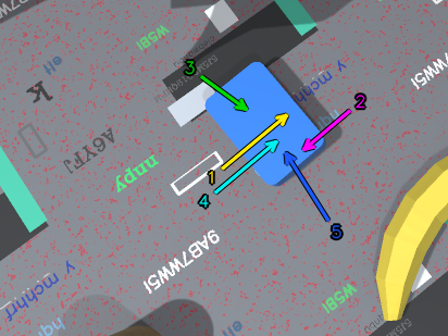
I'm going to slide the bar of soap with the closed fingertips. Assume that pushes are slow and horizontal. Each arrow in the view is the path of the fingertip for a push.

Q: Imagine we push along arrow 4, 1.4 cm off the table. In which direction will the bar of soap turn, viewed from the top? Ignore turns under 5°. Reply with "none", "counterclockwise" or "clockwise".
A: counterclockwise
